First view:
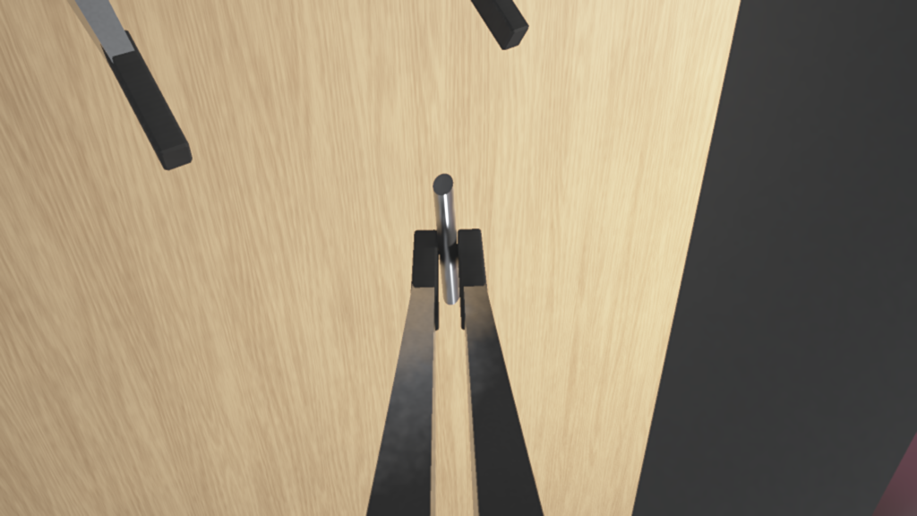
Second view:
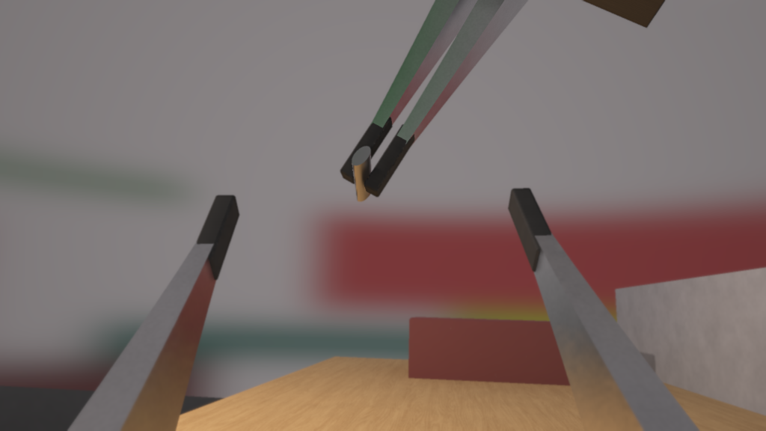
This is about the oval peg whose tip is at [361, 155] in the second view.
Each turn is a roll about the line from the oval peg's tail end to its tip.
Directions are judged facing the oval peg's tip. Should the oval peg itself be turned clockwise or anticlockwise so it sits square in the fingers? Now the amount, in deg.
Anticlockwise, 5°
